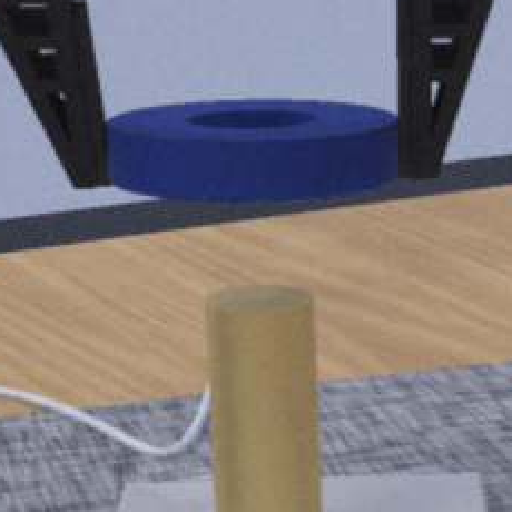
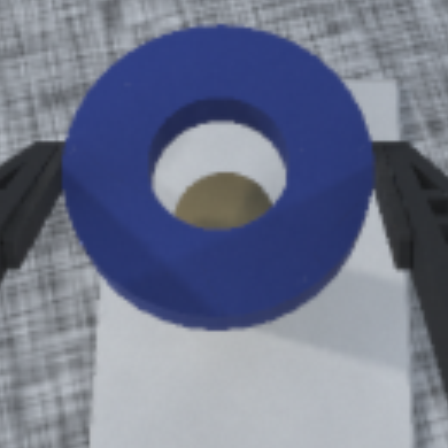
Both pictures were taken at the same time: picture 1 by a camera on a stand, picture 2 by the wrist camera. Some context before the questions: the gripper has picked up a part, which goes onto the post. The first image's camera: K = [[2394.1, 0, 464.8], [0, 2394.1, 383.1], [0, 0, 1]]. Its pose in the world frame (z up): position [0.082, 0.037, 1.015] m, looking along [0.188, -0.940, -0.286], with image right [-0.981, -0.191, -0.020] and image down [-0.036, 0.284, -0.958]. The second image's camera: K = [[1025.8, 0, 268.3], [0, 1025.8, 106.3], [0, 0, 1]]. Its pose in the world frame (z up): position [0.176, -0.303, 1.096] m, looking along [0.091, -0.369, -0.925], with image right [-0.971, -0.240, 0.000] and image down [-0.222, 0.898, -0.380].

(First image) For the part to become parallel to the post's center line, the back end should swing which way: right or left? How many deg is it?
left, 1.1°
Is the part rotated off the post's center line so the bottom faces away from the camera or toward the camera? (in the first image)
toward
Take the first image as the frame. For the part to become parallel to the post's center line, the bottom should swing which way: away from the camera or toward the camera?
away
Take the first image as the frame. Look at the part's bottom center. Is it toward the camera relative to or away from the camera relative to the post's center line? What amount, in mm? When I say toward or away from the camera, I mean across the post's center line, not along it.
away, 0.3 mm
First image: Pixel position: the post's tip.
(259, 298)
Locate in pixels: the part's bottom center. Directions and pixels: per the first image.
(254, 176)
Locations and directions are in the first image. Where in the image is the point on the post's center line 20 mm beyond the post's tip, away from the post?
(253, 185)
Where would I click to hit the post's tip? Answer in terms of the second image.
(224, 220)
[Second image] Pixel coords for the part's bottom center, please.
(220, 183)
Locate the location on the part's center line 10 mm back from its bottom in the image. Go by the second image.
(218, 161)
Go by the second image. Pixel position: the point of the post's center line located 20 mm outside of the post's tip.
(219, 187)
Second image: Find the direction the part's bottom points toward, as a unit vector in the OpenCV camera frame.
[-0.02, 0.41, 0.91]
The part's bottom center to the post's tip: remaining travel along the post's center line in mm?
21.4 mm
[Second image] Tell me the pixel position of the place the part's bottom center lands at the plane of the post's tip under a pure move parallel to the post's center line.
(225, 219)
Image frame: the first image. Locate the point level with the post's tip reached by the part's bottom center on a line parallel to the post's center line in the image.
(259, 297)
